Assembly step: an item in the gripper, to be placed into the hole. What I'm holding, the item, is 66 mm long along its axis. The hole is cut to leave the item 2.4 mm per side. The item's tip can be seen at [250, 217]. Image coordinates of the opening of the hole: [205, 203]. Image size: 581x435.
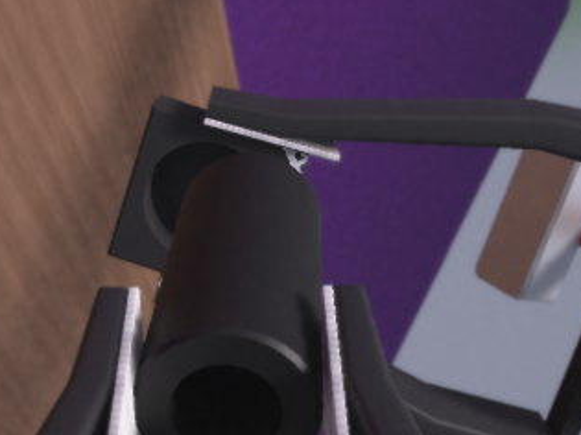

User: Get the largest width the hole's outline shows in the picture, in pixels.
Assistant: 125
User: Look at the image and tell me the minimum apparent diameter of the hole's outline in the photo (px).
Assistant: 119
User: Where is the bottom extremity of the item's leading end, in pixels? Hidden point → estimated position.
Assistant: [250, 278]
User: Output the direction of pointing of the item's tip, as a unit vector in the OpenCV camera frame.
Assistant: [0.08, -0.44, 0.90]
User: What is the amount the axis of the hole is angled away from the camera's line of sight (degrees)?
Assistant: 16
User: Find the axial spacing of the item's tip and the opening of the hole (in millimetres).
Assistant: 63
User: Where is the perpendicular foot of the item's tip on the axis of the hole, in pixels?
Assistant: [173, 279]
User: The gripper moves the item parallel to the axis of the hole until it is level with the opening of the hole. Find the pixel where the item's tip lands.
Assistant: [266, 153]
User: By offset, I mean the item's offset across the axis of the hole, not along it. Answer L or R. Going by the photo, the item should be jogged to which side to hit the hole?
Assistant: L
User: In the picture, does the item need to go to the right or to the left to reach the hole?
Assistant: It needs to go to the left.
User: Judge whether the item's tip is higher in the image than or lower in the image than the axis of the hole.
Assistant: higher
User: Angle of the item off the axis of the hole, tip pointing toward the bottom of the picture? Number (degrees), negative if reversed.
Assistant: -10
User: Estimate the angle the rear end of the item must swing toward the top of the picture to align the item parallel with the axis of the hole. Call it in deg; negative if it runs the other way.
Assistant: 10
